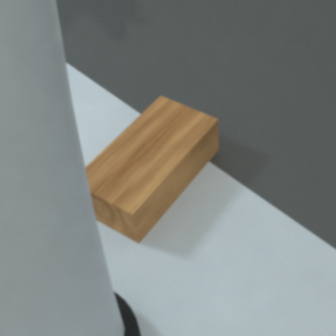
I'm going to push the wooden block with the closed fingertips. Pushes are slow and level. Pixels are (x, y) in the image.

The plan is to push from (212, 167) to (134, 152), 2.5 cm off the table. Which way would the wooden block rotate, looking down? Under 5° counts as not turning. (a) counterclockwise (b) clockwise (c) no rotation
a
